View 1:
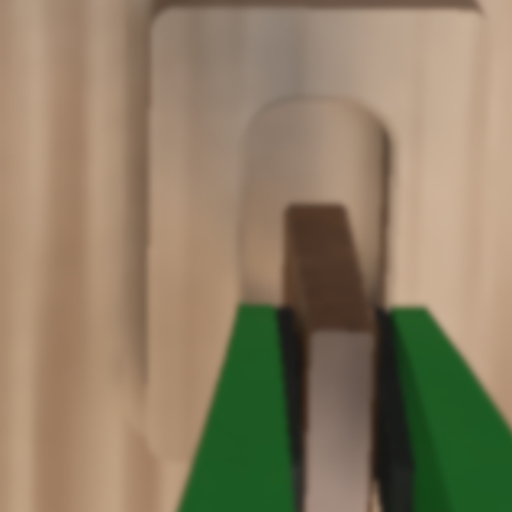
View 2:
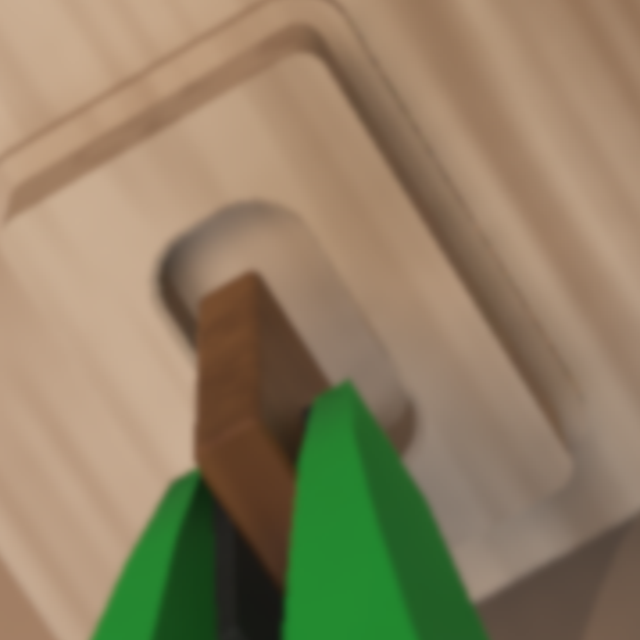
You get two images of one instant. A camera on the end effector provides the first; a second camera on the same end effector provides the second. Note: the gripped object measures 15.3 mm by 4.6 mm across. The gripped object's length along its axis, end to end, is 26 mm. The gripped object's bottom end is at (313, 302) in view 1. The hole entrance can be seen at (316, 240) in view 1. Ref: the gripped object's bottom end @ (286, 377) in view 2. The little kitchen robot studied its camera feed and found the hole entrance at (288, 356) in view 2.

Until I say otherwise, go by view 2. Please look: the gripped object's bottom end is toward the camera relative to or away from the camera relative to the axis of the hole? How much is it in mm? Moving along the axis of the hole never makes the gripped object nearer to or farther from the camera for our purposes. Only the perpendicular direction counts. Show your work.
View 2: tip at (286, 377), hole at (288, 356)
View 1: tip at (313, 302), hole at (316, 240)
Let g be the gap along the axis, d the offset away from view 2's camera, and s the offset to the right in view 2
s ≈ -0.2 mm
In view 2 it looks 1.4 mm out along the axis: 0.35 g + 0.94 d = 1.4
In view 1 it looks 4.4 mm out along the axis: 0.32 g - 0.72 d - 0.62 s = 4.4
Solving: g = 9.1 mm, d = -1.9 mm
Final answer: 1.9 mm toward
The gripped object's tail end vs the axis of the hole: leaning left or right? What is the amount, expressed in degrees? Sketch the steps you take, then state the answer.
Tip at (286, 377)
20 mm back along its center line: (292, 501)
If it were straight, that would be at (292, 501)
The difference has a component of 0.2 px left
At about 17.26 px/mm, that's 0.2 / 17.26 = 0.0 mm
Its tail end leans asin(0.0 / 20) = 0° that way
Final answer: 0°
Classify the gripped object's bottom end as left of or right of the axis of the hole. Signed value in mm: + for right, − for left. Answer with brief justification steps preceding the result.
Tip at (286, 377), hole at (288, 356)
Gap along the axis ≈ 9.0 mm
Pushed straight in, it lands at (284, 329)
Its miss has a component of 2.4 px left
Scale that way ≈ 14.78 px/mm
Offset = 2.4 / 14.78 = 0.2 mm
Final answer: -0.2
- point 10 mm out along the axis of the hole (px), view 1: (325, 283)
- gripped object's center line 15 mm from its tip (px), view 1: (327, 378)
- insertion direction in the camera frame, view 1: [-0.03, -0.22, 0.98]
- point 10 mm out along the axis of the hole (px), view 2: (290, 410)
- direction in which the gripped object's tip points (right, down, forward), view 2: [0.02, -0.26, 0.97]
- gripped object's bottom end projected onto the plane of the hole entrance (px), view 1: (306, 262)
